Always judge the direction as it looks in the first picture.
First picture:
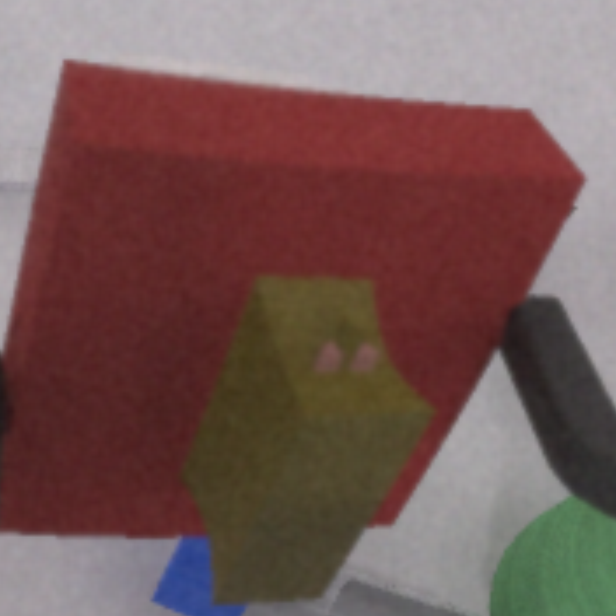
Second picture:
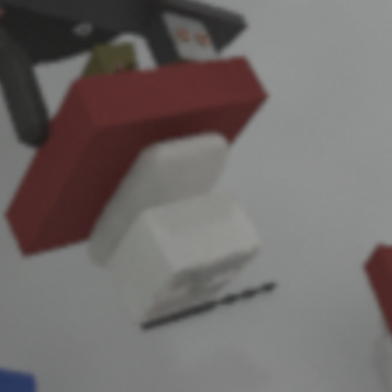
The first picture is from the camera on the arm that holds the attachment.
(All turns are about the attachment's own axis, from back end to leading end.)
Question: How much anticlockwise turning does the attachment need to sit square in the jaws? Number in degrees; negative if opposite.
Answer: 17
